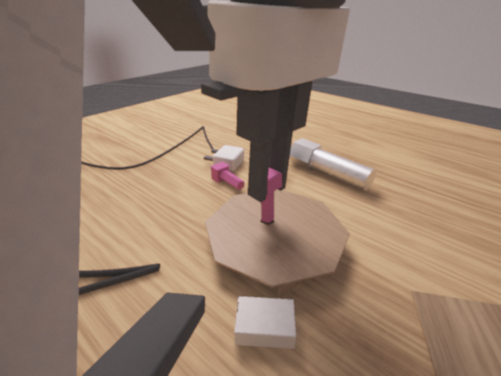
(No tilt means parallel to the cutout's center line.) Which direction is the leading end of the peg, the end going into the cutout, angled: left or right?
right

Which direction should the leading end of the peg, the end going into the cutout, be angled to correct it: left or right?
left

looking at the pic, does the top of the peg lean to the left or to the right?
left
